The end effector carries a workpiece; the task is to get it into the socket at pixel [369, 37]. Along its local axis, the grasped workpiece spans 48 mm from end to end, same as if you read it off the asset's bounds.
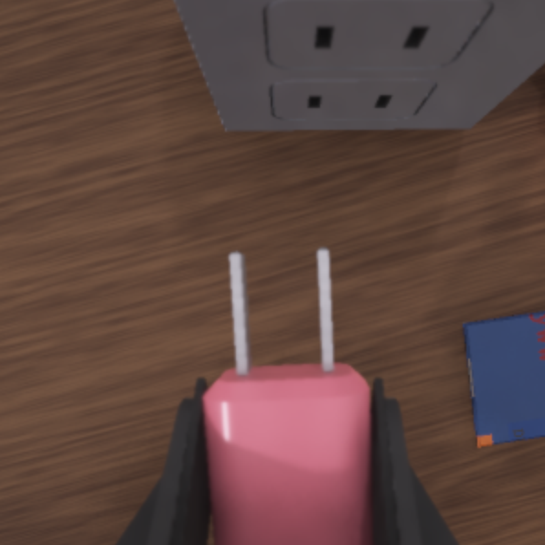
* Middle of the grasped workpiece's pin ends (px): [280, 250]
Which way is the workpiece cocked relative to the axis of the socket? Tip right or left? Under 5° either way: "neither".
neither
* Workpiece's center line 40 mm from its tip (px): [293, 507]
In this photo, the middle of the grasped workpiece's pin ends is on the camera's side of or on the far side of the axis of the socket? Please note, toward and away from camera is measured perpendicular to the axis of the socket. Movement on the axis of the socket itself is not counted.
Far side
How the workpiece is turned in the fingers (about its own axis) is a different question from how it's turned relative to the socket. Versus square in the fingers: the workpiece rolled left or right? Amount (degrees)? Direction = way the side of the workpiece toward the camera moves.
0°
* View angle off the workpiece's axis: 87°
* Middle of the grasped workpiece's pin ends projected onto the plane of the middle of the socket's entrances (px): [275, 49]
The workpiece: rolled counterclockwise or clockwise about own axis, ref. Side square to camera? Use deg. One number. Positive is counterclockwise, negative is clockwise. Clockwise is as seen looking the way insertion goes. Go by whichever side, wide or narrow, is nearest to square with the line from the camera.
3
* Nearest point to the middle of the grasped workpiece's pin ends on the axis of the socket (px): [371, 247]
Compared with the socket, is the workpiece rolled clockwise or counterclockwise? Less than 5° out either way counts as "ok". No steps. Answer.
ok
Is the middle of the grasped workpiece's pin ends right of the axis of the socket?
No
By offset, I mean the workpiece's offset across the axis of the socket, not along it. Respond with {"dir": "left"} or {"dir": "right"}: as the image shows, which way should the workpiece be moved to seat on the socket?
{"dir": "right"}
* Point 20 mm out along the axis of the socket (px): [371, 186]
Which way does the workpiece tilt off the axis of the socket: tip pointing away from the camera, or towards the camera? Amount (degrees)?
Towards, 1°
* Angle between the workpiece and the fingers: 47°
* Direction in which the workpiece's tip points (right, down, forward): [-0.05, -0.99, -0.13]
